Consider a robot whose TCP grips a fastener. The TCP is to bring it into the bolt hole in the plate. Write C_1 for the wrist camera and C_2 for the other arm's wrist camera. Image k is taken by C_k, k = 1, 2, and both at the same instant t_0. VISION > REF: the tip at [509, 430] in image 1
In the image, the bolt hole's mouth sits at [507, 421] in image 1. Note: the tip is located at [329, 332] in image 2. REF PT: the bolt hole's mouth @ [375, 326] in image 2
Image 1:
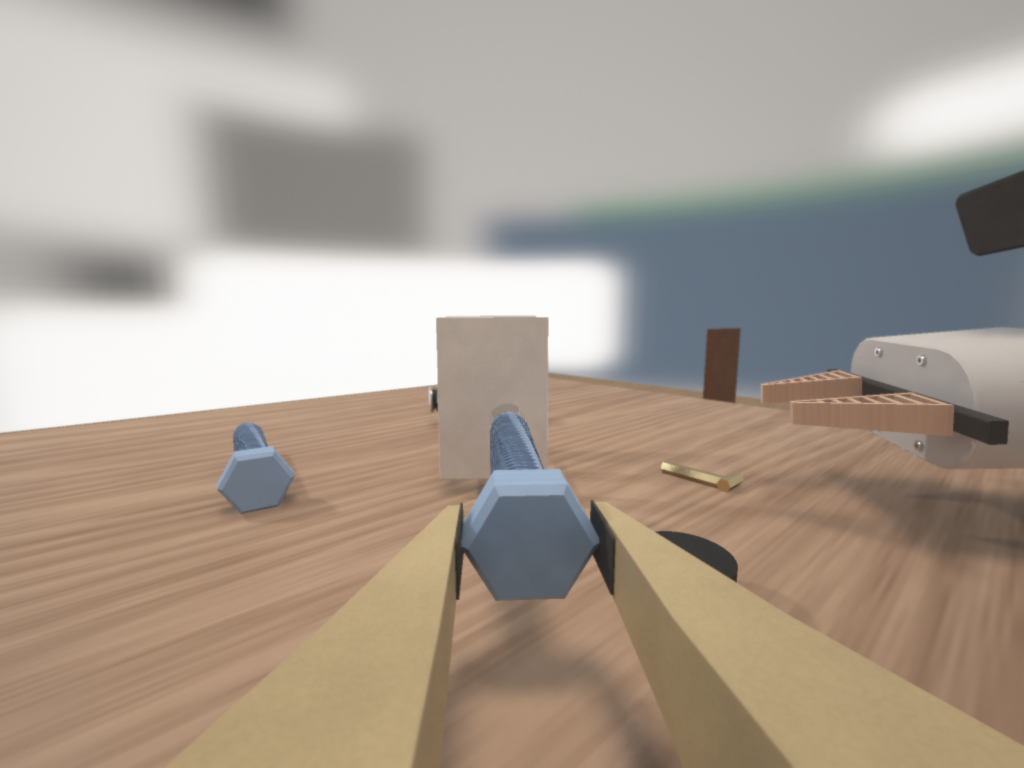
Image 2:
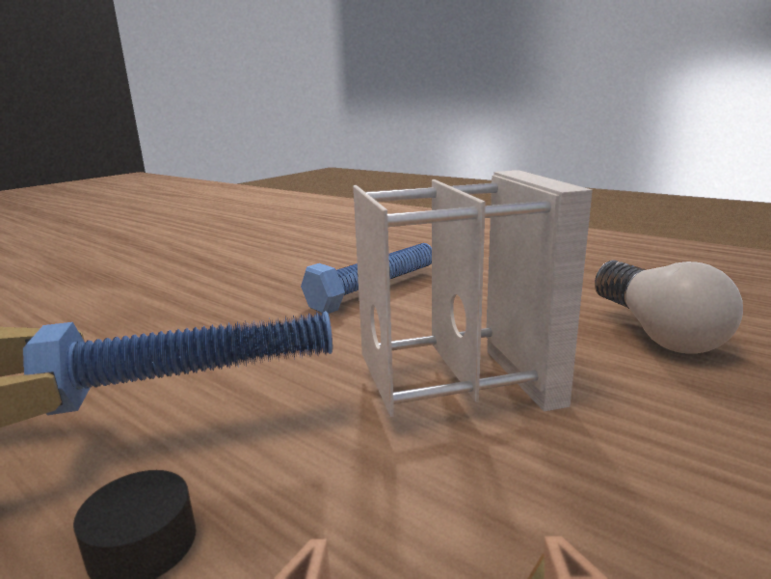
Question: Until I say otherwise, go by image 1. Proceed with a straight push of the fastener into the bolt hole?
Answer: Yes. It's lined up and straight, so guide it straight in.
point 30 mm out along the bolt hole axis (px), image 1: [509, 435]
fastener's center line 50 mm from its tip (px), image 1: [514, 461]
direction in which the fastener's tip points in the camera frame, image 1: [-0.04, -0.15, 0.99]
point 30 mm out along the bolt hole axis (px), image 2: [309, 335]
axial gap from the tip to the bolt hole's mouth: 21.1 mm
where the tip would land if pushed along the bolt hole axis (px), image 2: [375, 326]
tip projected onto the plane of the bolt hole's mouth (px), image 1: [507, 420]
